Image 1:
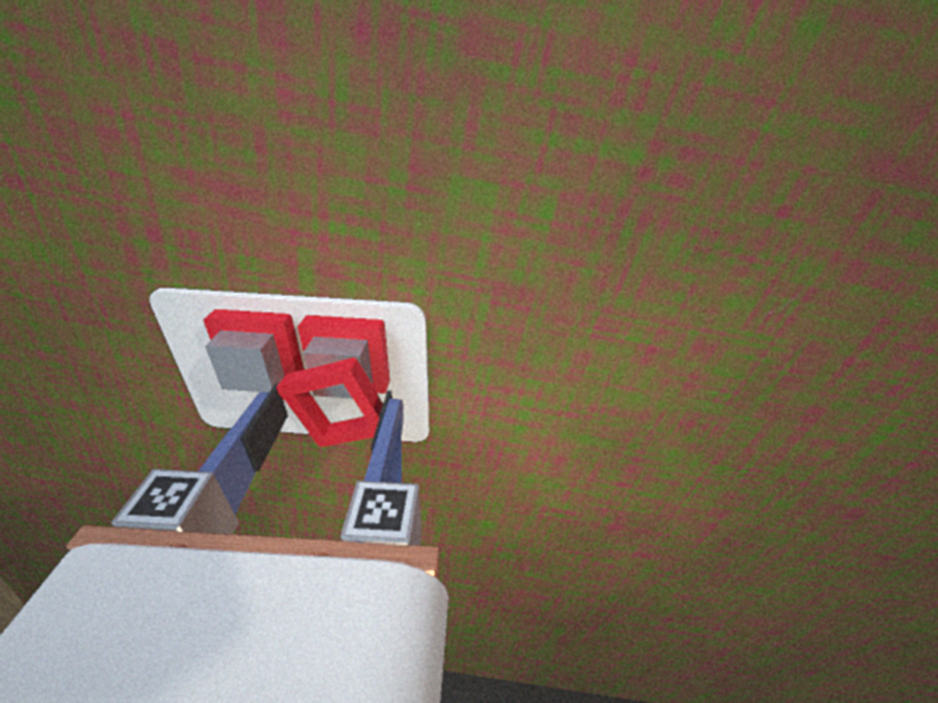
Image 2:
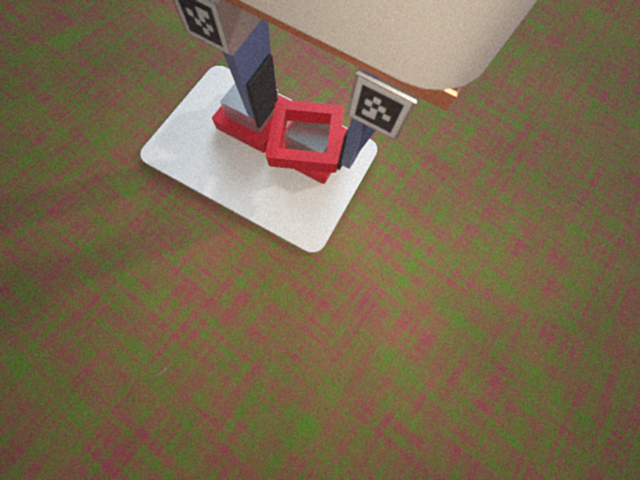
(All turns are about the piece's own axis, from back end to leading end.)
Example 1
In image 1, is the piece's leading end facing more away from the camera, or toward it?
Away

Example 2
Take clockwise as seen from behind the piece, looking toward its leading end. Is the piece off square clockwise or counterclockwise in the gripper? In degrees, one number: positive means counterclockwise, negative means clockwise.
+22

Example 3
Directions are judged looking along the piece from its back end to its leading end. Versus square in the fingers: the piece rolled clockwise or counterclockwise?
Counterclockwise

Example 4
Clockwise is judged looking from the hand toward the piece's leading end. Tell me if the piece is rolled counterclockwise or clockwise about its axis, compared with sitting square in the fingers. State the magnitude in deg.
Counterclockwise, 22°
